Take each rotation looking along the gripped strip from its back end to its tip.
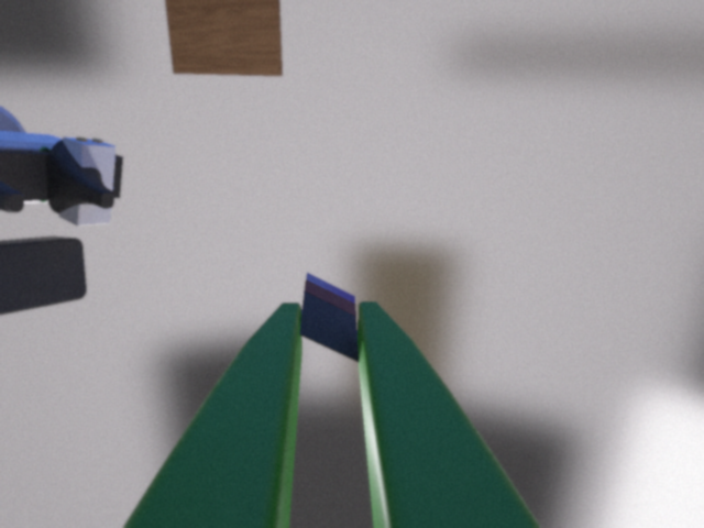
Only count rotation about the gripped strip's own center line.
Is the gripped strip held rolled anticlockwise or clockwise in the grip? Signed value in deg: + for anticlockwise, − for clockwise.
-29.2
